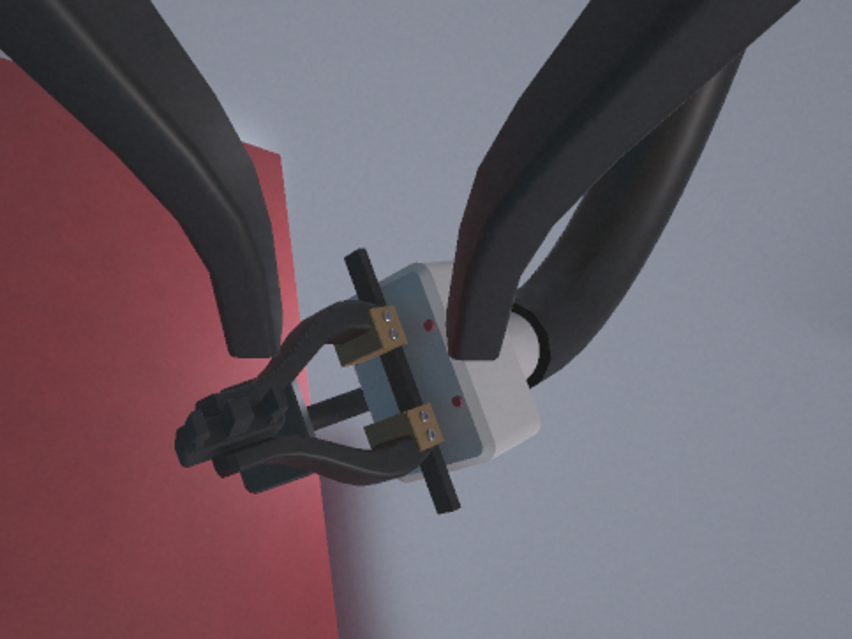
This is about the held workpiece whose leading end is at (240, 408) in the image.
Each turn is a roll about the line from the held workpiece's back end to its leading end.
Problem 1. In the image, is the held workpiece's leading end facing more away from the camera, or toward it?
toward
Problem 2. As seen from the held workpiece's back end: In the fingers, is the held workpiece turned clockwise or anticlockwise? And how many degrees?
0 deg
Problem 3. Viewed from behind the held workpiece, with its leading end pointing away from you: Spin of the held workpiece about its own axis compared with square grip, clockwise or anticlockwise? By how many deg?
0 deg
